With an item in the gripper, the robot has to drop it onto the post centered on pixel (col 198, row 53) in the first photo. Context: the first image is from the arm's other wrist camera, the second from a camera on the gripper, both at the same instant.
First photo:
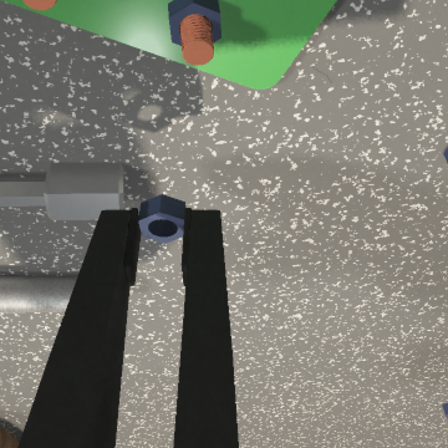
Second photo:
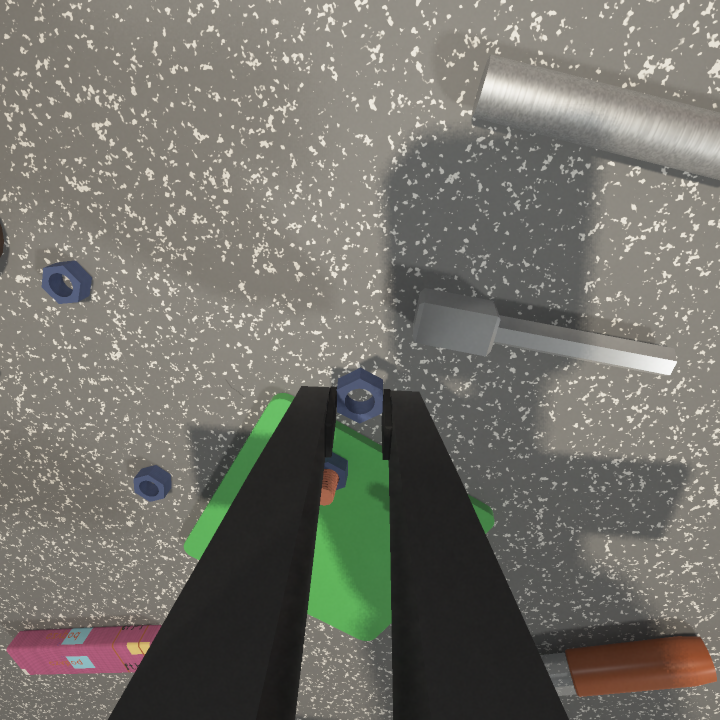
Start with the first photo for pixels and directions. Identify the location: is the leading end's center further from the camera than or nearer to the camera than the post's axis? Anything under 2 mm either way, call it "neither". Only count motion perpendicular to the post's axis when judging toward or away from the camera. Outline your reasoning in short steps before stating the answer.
The first photo: leading end at (164, 209), post at (198, 53)
The second photo: leading end at (360, 389), post at (322, 497)
Let g be the gap along the axis, d the offset away from the first photo's camera, and s the offset to the right in the first photo
s ≈ -8.6 mm
In the first photo it looks 32.5 mm out along the axis: 0.61 g + 0.79 d + 0.05 s = 32.5
In the second photo it looks -24.0 mm out along the axis: 0.7 g - 0.71 d + 0.13 s = -24.0
Solving: g = 5.4 mm, d = 37.5 mm
Answer: further

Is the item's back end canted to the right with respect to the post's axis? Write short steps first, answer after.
Leading end at (164, 209)
10 mm back along its center line: (161, 247)
If it were straight, that would be at (165, 247)
The difference has a component of 4.9 px to the left
At about 4.87 px/mm, that's 4.9 / 4.87 = 1.0 mm
Its back end leans asin(1.0 / 10) = 6° that way, so its leading end points to the right
Answer: no

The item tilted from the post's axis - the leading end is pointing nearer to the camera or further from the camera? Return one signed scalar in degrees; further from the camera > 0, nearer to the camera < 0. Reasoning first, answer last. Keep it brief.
If it were straight, the item would be seen about 51° from end-on
It's seen about 52° from end-on
Its back end leans 52 - 51 = 1° further from the camera, so its leading end points nearer to the camera
Answer: -1

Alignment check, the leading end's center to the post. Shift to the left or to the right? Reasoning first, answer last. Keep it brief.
Leading end at (164, 209), post at (198, 53)
Gap along the axis ≈ 5.2 mm
Pushed straight on, it lands at (163, 191)
Its miss has a component of 42.7 px to the left
Scale that way ≈ 4.97 px/mm
Offset = 42.7 / 4.97 = 8.6 mm
Answer: right
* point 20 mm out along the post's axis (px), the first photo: (206, 130)
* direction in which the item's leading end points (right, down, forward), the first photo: [0.00, -0.73, 0.68]
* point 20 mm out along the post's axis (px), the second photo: (305, 559)
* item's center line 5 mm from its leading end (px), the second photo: (359, 401)
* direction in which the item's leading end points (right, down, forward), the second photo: [0.02, -0.45, 0.89]
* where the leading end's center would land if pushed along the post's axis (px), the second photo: (363, 377)
